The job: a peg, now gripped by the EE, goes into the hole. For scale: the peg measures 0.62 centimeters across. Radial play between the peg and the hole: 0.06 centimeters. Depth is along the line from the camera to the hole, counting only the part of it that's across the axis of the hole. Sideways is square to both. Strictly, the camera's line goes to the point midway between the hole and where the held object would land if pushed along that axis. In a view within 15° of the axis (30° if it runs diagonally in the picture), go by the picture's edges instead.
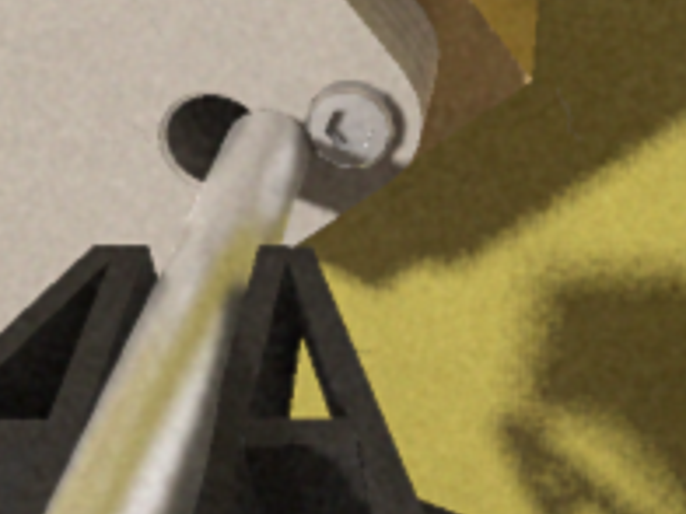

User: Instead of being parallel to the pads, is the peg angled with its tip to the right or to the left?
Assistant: left
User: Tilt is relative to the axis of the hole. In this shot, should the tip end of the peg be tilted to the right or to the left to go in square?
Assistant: It should be tilted to the right.
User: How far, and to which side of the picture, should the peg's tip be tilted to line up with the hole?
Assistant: 2° to the right
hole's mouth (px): [215, 143]
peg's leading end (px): [268, 149]
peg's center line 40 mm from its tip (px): [150, 441]
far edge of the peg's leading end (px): [250, 181]
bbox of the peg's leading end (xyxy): [226, 111, 310, 186]
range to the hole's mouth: 11.4 cm
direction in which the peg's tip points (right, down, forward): [-0.12, -0.46, 0.88]
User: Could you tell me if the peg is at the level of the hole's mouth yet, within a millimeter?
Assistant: yes
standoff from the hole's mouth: 0.3 mm
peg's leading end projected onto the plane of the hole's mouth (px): [269, 148]
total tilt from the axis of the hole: 2 degrees
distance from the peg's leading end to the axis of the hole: 3.9 mm
